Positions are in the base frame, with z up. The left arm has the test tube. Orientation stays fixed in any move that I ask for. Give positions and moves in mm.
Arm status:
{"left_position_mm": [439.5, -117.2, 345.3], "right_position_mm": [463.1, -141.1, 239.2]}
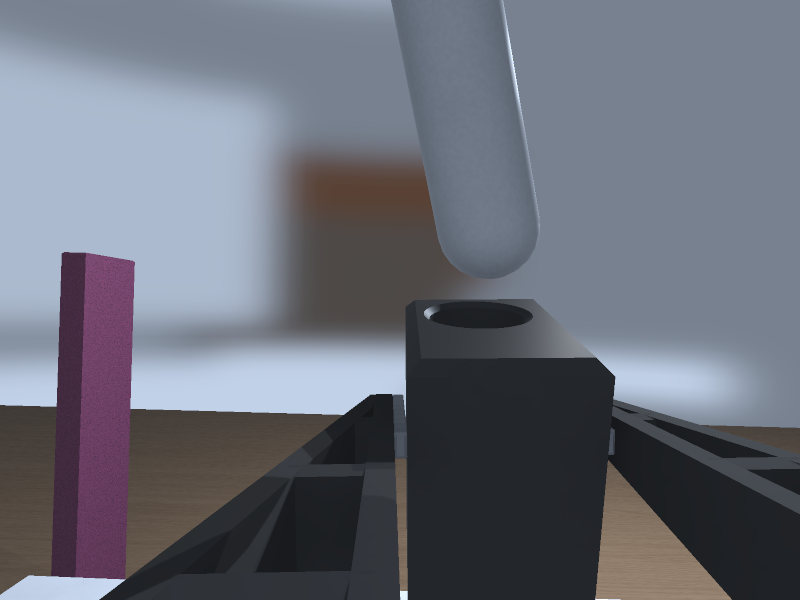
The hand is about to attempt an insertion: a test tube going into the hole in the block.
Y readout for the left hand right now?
-117.2
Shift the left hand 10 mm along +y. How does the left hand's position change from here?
[0.0, 10.0, 0.0]
